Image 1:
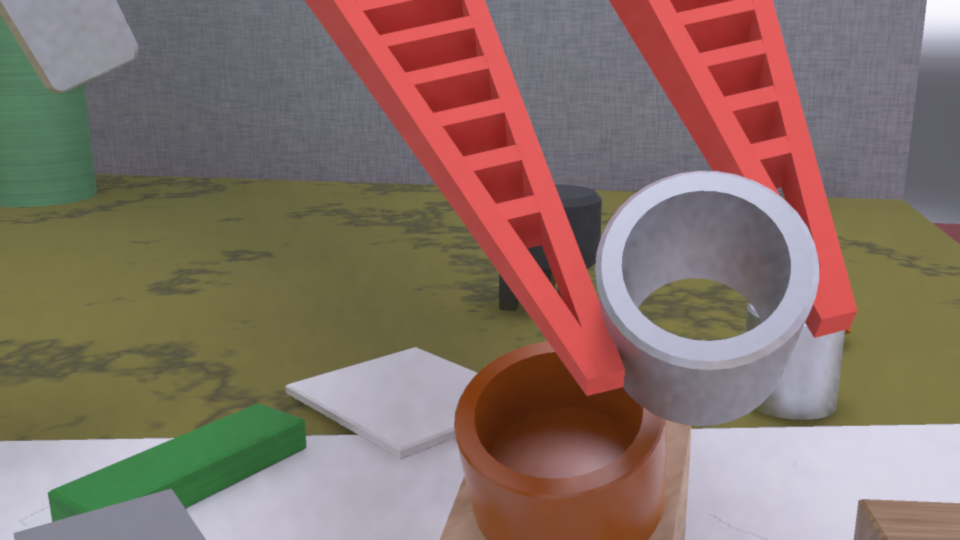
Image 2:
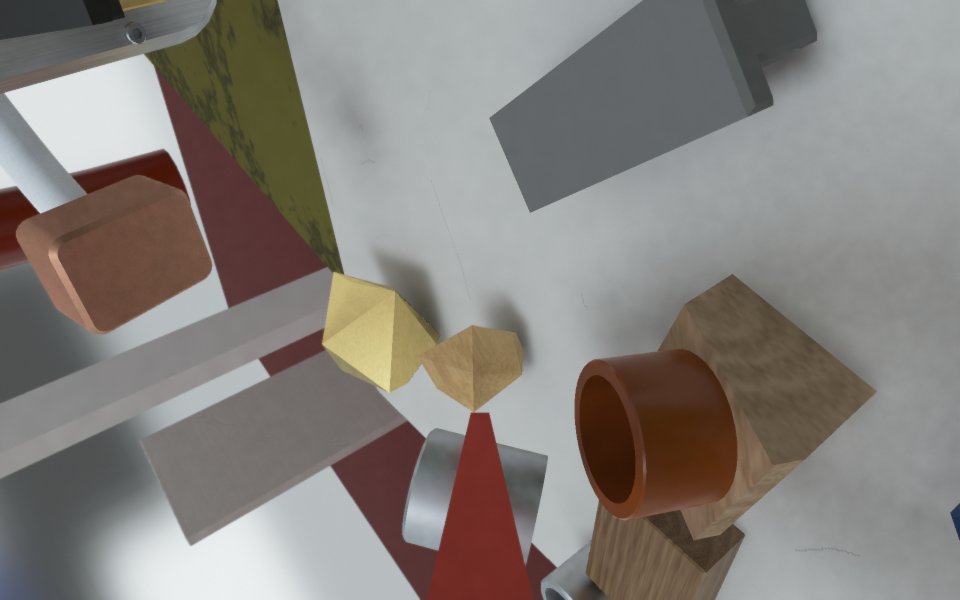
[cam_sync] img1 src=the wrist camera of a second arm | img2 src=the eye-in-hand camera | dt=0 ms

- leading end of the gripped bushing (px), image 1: [695, 339]
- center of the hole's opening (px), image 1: [557, 410]
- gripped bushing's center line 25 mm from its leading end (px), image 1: [704, 269]
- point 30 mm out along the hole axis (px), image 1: [538, 257]
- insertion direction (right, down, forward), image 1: [0.14, 0.77, 0.62]
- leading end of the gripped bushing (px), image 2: [535, 513]
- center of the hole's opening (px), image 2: [604, 438]
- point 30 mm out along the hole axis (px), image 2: [463, 460]
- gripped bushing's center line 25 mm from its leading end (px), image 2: [426, 484]
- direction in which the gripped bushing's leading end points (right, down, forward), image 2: [0.97, 0.21, -0.12]
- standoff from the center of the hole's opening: 0.0127 m
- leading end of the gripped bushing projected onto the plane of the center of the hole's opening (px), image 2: [588, 503]
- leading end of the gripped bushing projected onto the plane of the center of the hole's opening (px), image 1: [694, 399]
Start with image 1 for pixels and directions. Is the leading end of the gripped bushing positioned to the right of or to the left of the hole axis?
right
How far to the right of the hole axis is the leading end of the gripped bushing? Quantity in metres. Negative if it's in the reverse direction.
0.0209
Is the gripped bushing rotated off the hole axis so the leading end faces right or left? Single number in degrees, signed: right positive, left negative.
1.2
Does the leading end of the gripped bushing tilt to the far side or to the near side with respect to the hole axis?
far side
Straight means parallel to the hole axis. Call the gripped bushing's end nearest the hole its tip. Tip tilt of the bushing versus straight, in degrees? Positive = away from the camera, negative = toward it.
+27.6°
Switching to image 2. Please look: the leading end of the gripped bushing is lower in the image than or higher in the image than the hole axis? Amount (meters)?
lower, 0.0127 m
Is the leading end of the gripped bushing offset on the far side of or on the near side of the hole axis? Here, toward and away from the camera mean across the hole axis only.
far side
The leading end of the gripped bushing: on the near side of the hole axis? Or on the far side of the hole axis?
far side
